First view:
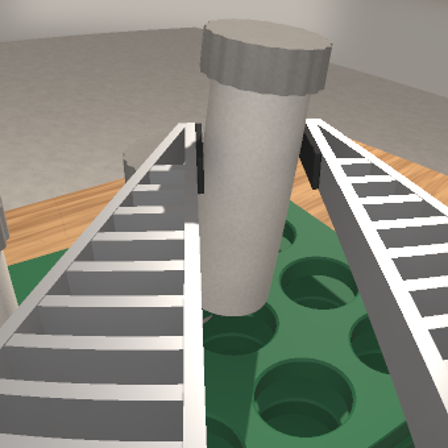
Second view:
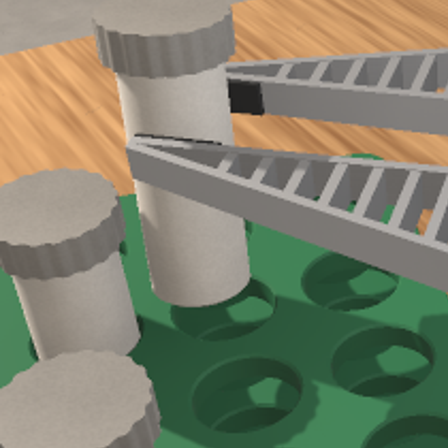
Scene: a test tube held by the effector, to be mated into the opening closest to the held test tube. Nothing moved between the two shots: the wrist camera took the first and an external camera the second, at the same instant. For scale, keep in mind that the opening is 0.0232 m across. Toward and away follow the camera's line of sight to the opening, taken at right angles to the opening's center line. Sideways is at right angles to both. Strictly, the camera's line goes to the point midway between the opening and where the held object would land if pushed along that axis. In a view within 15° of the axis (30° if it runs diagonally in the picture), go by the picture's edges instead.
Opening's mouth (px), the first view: (233, 321)
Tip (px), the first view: (226, 291)
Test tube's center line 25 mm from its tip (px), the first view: (240, 210)
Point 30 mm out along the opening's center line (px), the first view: (234, 229)
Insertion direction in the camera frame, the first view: [0.03, 0.91, 0.41]
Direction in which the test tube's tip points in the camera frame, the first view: [-0.10, 0.91, 0.39]
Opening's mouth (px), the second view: (224, 305)
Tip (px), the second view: (202, 283)
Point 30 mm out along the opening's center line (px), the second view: (205, 206)
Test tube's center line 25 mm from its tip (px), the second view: (188, 190)
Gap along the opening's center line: 7.8 mm
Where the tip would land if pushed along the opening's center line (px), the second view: (207, 308)
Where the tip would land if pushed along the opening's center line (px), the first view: (226, 313)
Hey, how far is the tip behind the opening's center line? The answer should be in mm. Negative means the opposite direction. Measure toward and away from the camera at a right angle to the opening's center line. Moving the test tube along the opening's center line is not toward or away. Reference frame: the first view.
3.5
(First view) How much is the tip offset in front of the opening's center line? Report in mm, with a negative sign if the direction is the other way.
-3.5
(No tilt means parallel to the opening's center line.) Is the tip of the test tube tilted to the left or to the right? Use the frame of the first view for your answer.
The tip is tilted to the left.
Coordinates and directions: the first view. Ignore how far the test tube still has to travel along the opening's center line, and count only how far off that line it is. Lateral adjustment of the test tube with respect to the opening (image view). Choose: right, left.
Right
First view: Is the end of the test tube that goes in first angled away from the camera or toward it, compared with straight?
toward
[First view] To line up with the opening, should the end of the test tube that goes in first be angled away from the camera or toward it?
away
